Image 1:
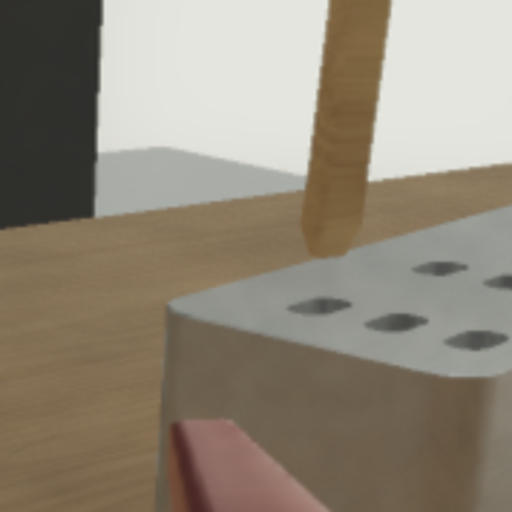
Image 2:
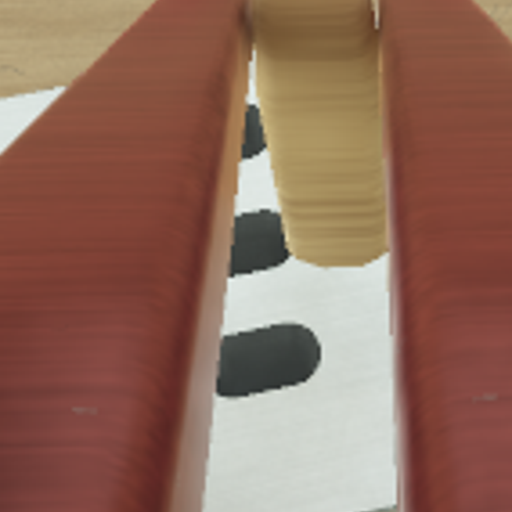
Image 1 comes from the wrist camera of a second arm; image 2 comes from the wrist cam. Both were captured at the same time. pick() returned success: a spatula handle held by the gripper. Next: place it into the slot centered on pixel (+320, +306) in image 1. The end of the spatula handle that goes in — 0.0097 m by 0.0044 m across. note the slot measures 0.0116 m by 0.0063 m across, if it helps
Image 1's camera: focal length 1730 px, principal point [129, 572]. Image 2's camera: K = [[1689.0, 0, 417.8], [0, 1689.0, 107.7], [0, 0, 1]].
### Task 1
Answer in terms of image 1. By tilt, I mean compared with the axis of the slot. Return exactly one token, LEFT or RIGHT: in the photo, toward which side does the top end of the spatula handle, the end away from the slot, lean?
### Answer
RIGHT

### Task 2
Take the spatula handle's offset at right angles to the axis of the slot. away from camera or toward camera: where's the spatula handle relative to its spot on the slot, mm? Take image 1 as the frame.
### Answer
toward camera, 10.7 mm

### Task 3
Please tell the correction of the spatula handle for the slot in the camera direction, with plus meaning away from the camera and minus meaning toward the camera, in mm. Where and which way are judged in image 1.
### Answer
+10.7 mm
